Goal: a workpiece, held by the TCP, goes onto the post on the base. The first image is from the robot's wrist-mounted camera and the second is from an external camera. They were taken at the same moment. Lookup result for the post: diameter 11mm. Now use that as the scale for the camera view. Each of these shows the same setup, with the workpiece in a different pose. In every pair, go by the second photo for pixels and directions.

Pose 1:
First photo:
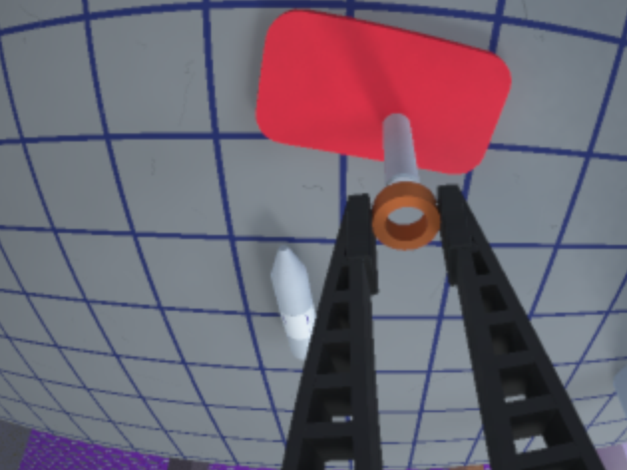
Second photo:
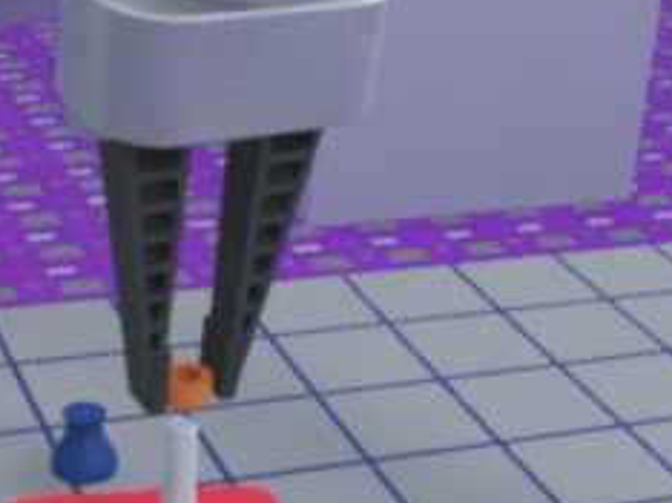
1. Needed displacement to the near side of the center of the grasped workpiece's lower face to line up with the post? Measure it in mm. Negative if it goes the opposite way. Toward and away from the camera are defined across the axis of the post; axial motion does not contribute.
0

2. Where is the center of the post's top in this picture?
[181, 423]

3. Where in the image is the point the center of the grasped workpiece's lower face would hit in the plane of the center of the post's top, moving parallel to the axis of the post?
[181, 423]

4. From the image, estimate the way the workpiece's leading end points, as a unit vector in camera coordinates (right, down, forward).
[-0.07, 0.88, 0.48]

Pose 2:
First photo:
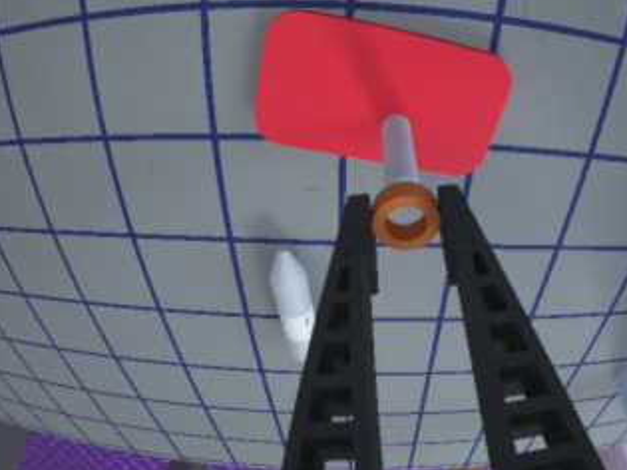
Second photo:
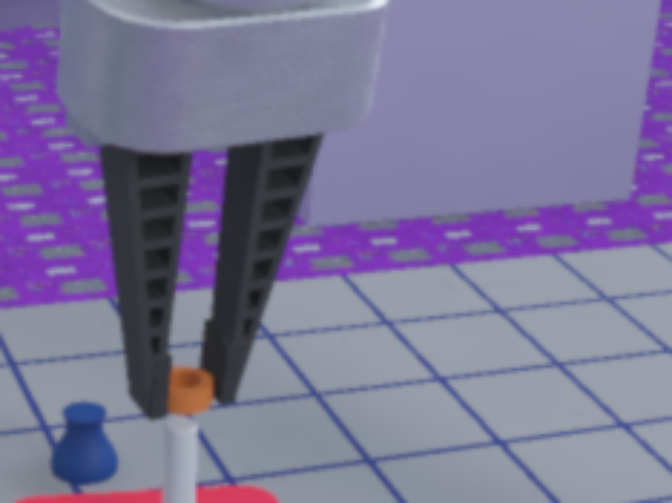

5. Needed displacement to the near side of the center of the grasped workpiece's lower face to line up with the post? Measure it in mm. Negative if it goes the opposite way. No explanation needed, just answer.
0

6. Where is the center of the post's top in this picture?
[181, 423]

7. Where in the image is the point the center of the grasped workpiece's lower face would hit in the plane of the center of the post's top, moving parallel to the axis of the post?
[181, 423]

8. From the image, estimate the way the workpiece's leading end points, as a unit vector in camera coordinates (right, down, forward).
[-0.07, 0.88, 0.48]
